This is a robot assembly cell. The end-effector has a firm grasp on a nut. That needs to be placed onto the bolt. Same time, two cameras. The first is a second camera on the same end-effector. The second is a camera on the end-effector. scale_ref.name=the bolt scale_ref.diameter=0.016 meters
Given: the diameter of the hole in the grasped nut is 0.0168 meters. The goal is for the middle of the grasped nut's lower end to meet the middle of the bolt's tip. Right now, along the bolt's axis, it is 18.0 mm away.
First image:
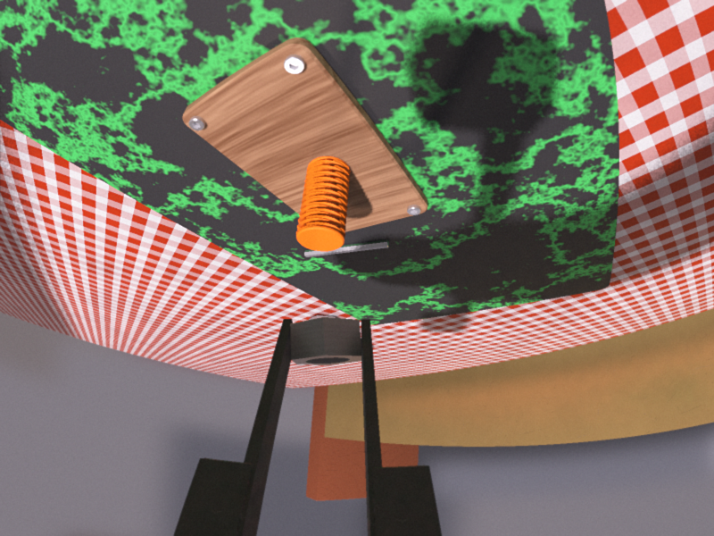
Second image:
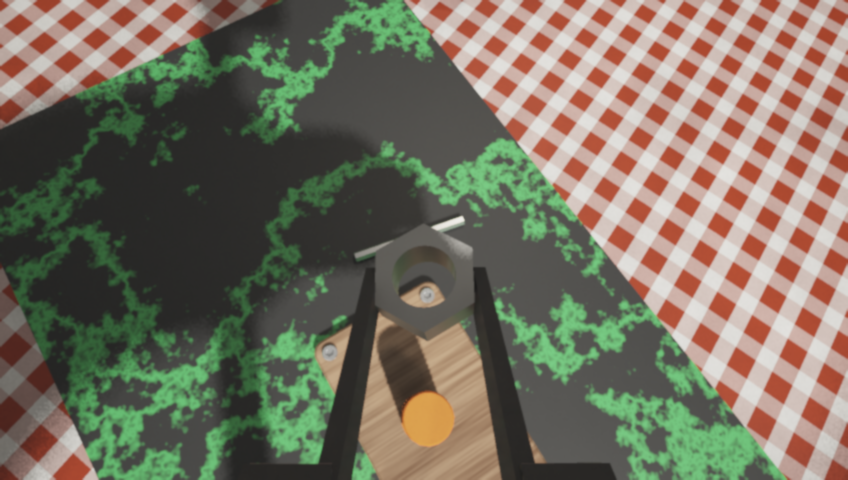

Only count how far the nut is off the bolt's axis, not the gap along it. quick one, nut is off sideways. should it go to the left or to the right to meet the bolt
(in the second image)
to the right
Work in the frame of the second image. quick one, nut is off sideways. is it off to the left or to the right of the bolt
to the left
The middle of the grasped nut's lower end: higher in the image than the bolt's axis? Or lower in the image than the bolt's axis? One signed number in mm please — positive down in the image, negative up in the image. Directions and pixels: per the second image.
-35
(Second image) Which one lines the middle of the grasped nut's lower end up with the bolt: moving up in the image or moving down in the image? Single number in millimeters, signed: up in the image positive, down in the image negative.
-35
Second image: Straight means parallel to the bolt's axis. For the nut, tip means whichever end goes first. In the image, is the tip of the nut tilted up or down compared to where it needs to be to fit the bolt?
down
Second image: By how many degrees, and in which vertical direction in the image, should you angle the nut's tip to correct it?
3.0° up
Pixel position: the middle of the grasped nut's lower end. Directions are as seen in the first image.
(325, 326)
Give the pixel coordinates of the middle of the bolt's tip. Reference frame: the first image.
(320, 240)
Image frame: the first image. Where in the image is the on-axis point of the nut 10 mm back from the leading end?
(327, 351)
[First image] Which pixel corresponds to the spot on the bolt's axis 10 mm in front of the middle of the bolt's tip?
(316, 269)
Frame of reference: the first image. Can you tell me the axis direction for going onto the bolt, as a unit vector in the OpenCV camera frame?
[0.06, -0.91, 0.41]
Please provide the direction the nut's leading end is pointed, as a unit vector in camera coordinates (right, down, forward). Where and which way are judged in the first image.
[-0.07, -0.93, 0.36]
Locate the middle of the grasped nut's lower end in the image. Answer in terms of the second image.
(427, 289)
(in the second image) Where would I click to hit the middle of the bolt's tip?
(428, 418)
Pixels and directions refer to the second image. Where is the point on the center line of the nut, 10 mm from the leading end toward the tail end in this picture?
(424, 279)
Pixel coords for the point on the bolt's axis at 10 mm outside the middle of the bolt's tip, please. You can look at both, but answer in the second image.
(430, 419)
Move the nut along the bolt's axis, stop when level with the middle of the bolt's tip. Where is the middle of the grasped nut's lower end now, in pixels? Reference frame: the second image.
(423, 301)
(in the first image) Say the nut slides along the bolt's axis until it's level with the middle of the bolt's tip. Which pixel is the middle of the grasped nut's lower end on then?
(329, 283)
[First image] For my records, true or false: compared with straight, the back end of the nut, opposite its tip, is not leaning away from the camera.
False
